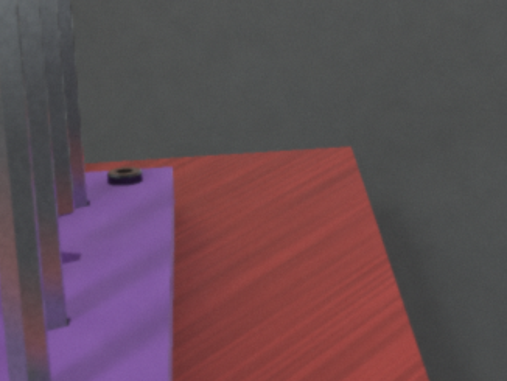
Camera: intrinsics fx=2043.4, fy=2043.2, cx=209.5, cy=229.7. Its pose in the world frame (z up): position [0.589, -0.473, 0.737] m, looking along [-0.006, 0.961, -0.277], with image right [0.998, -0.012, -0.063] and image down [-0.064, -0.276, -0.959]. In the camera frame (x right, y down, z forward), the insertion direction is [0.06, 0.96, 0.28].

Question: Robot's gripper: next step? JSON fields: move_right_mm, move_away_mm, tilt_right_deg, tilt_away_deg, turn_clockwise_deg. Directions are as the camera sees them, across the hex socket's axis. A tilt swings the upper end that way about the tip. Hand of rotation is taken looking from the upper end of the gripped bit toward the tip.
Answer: {"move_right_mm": -0.1, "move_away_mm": 0.1, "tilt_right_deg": 0, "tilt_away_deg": 0, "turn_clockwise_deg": 0}
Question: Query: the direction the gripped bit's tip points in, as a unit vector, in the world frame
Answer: [0.00, 0.00, -1.00]
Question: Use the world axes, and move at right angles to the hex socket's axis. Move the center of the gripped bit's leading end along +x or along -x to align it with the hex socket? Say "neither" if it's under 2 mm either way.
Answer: neither
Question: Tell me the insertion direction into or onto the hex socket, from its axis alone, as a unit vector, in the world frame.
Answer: [0.00, 0.00, -1.00]
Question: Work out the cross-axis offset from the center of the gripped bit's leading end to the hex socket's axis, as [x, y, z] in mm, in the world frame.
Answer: [-0.1, 0.1, 0.0]
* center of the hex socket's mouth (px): [61, 257]
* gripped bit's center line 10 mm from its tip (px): [49, 117]
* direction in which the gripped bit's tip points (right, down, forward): [0.07, 0.96, 0.28]
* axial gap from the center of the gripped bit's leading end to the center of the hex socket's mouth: 0.49 cm
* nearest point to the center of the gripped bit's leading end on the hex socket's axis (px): [57, 212]
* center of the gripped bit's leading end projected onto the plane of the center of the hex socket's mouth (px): [62, 258]
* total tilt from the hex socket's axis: 0°
